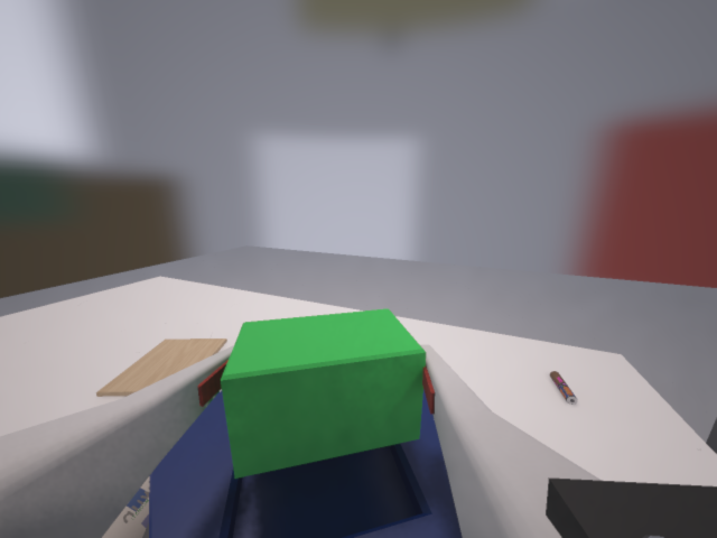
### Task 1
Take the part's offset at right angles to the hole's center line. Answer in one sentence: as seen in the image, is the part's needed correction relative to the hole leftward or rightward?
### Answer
Its needed correction is leftward.
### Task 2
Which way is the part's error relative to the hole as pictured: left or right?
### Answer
Right
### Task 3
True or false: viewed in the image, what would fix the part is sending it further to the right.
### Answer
False
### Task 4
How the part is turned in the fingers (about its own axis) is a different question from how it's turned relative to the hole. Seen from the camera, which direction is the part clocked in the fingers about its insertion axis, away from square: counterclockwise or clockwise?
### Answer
counterclockwise
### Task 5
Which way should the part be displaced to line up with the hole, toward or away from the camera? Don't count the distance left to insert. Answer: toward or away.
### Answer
toward
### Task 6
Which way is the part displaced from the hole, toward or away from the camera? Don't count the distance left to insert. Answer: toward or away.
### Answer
away
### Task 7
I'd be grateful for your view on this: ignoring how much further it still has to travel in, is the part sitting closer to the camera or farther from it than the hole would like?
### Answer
farther
